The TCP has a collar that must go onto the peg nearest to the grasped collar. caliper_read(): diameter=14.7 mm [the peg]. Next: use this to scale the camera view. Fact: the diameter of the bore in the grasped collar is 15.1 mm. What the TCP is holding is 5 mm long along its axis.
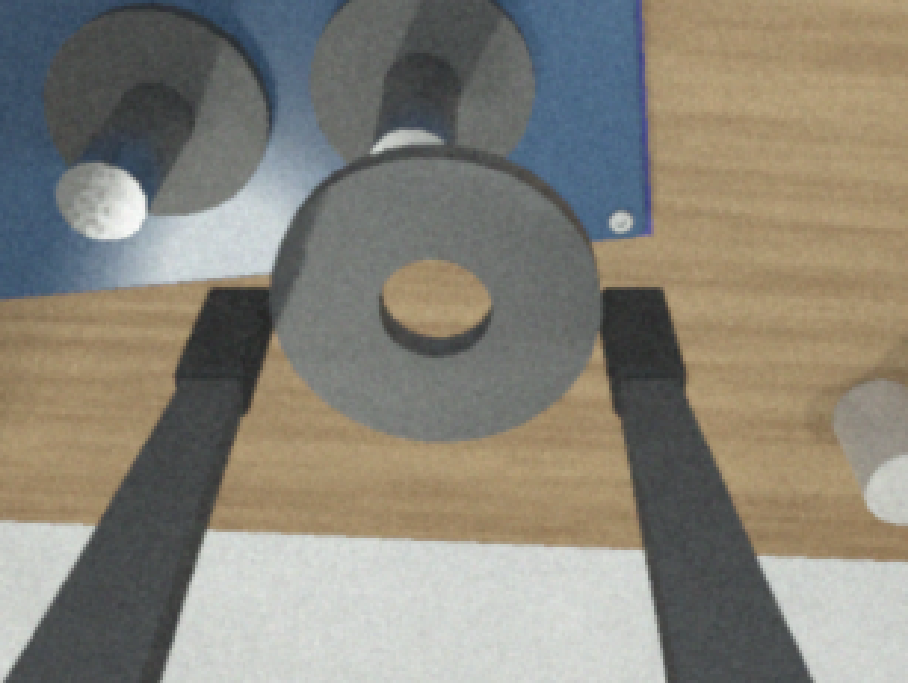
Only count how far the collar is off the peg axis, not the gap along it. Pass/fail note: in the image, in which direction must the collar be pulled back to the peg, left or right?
Left
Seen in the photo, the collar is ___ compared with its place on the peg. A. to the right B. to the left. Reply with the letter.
A
